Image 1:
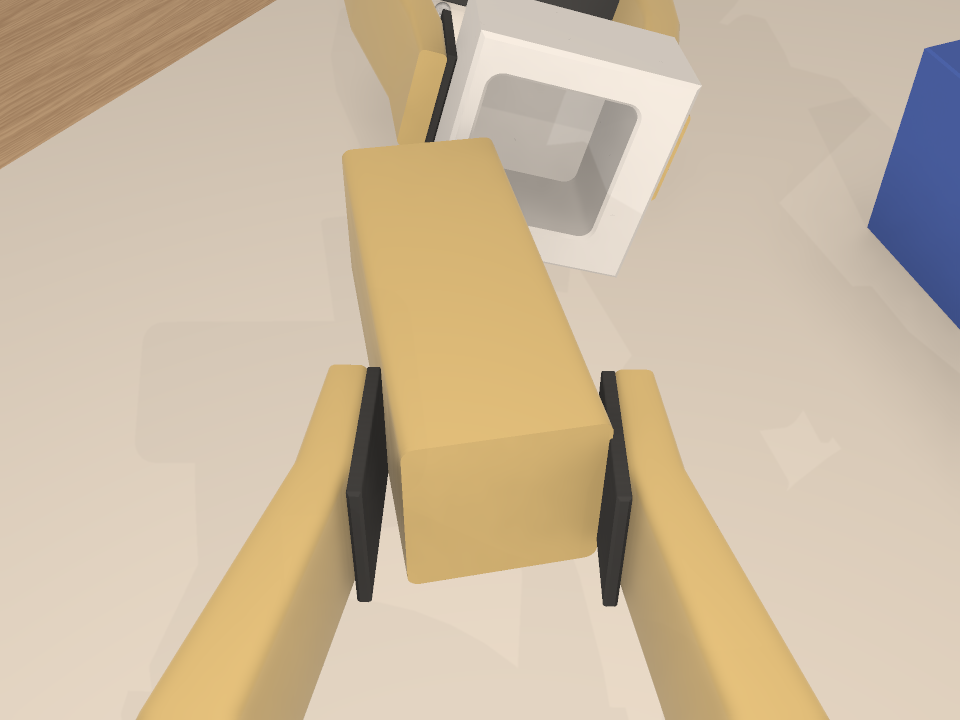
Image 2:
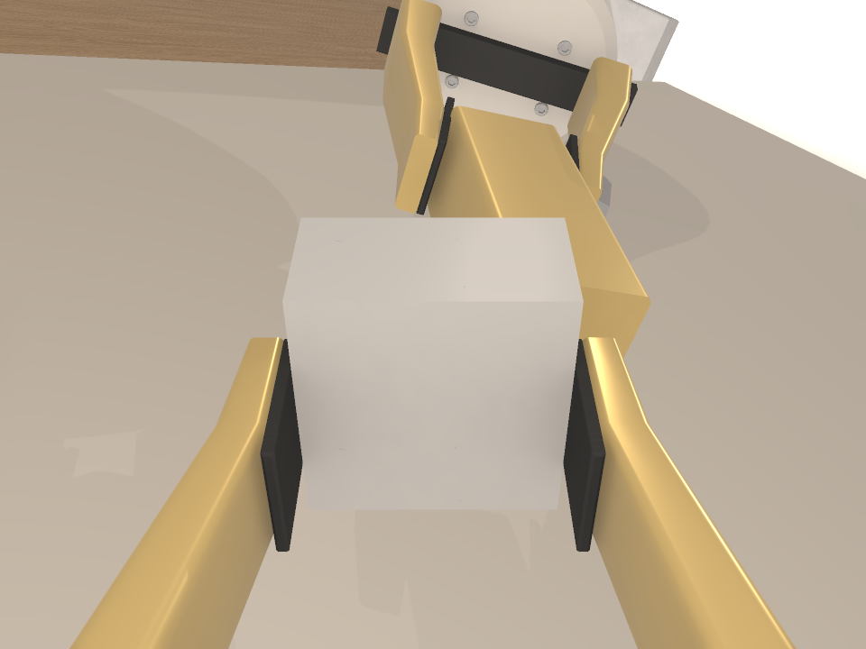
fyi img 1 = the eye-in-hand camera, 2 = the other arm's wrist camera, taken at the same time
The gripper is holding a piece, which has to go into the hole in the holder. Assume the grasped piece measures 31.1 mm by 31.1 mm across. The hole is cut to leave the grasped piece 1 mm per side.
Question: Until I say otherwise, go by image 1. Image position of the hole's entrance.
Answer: (543, 162)

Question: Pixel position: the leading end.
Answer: (420, 208)

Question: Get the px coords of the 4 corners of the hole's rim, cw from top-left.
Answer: (491, 73), (642, 110), (588, 240), (449, 211)

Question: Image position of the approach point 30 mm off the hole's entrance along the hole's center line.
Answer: (562, 237)

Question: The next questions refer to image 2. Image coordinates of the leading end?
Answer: (560, 345)

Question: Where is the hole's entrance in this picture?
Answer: (448, 320)

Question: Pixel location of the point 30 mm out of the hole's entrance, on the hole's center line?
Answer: (446, 239)

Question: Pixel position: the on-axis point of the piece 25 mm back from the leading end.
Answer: (534, 279)

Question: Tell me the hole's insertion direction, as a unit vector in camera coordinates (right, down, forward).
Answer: [0.00, 0.61, -0.79]

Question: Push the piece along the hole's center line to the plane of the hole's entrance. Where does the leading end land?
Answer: (564, 369)

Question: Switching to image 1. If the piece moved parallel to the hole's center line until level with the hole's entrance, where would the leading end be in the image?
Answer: (419, 189)

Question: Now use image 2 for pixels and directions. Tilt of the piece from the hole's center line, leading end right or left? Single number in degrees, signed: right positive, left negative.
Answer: 8

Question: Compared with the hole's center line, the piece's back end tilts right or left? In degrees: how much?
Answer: 8° left

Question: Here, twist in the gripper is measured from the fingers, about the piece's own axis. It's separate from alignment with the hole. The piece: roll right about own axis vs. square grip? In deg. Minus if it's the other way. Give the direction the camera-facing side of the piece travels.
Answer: 0

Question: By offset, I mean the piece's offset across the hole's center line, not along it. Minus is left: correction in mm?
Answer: -22.5 mm

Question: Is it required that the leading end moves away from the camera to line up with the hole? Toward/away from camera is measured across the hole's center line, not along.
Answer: No

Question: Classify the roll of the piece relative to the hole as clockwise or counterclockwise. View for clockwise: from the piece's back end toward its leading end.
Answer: Counterclockwise

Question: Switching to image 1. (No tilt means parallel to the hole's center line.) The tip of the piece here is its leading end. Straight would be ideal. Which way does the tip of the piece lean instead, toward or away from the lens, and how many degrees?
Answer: Toward the lens, 3°

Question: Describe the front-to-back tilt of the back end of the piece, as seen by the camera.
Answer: Leaning away from the camera

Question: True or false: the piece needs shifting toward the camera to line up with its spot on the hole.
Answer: True

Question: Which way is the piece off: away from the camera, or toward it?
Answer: away
